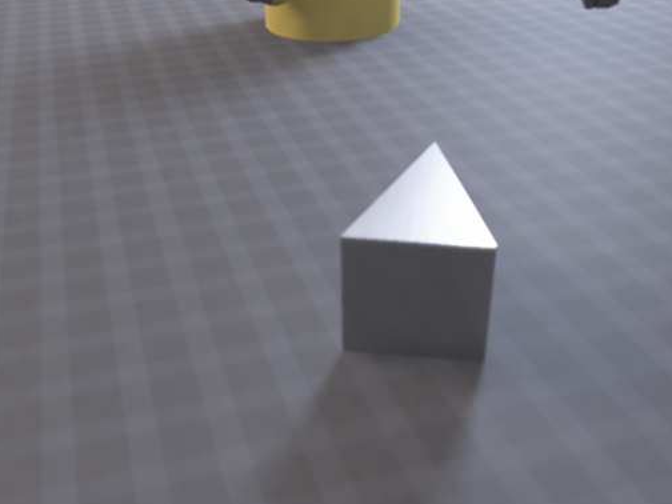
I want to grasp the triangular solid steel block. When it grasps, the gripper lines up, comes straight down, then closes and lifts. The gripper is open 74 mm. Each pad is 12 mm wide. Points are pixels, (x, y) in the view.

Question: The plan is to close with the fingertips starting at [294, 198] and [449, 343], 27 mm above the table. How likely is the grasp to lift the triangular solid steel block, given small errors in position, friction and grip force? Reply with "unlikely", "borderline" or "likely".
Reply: borderline
